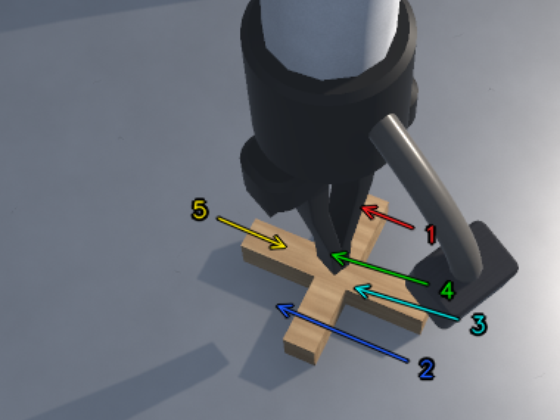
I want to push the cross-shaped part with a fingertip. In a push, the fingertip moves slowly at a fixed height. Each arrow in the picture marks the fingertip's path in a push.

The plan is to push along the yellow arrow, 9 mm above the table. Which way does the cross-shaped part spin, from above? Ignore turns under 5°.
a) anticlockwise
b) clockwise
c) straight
c
